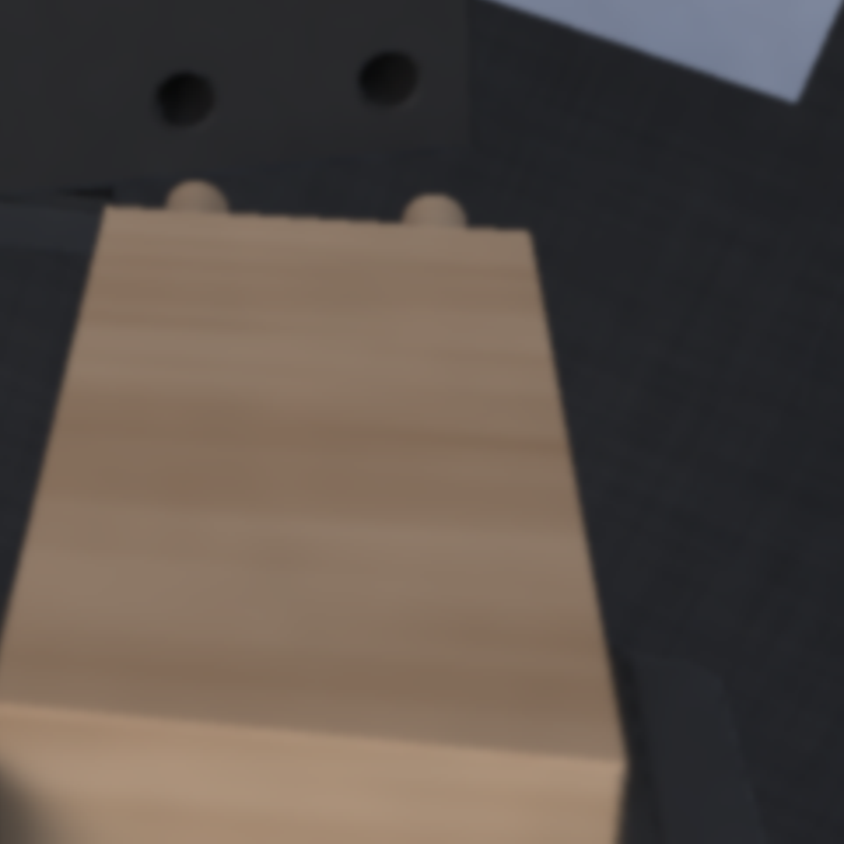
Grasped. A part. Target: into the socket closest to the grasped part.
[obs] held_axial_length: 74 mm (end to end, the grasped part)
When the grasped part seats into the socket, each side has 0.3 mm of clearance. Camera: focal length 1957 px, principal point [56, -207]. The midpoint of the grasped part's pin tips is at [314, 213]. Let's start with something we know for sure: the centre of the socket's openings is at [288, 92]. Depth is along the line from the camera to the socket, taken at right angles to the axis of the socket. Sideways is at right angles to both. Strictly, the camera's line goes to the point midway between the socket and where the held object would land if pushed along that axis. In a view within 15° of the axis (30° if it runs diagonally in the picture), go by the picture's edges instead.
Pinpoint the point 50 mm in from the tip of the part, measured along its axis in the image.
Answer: [304, 556]
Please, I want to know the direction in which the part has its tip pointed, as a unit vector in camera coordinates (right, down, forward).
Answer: [0.14, -0.28, 0.95]
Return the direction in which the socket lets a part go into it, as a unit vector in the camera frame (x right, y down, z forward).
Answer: [-0.06, -0.27, 0.96]
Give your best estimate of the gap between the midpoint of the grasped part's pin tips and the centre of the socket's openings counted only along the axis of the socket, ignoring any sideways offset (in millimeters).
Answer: 26.5 mm
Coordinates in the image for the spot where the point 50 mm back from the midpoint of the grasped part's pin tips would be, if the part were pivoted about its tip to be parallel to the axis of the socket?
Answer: [448, 554]
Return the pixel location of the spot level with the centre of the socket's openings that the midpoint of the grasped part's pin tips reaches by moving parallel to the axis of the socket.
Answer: [268, 95]
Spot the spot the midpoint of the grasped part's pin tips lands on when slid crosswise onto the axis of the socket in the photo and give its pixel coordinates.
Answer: [336, 209]
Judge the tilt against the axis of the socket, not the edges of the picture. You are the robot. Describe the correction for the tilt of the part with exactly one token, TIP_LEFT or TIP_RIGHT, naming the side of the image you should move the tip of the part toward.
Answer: TIP_LEFT
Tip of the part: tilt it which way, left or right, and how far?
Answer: 10.9° to the left
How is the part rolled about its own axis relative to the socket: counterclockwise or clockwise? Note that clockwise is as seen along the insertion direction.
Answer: clockwise
